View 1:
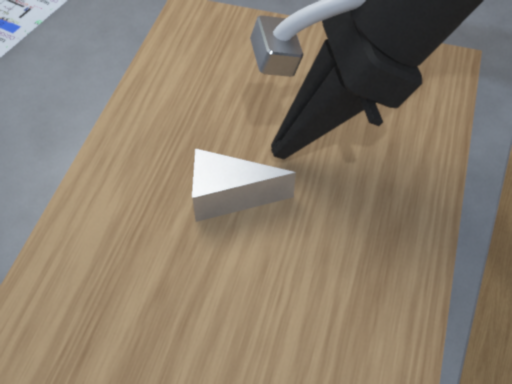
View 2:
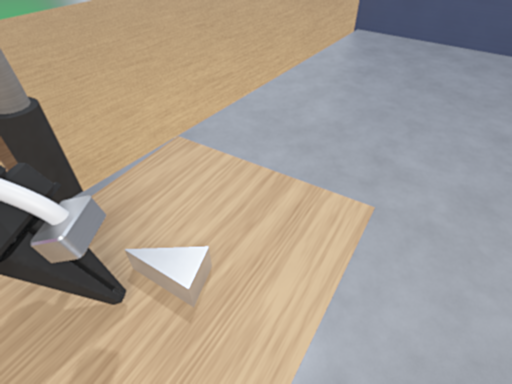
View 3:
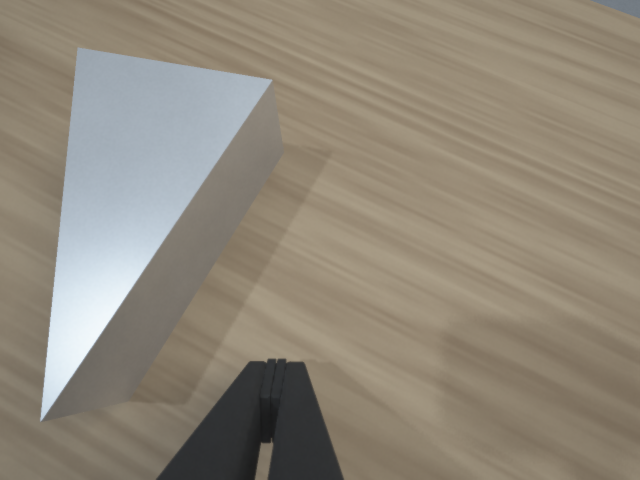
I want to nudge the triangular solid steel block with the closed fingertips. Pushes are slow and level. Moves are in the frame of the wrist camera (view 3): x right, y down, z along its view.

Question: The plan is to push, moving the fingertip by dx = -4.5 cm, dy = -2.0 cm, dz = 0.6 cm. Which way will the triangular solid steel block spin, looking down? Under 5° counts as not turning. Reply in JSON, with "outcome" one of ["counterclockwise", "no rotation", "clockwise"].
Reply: {"outcome": "clockwise"}

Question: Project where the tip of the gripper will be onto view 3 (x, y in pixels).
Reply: (118, 298)

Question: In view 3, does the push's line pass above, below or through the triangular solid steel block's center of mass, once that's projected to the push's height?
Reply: Below it

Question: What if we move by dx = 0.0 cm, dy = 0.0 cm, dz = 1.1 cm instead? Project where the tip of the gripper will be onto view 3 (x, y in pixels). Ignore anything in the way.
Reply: (281, 365)
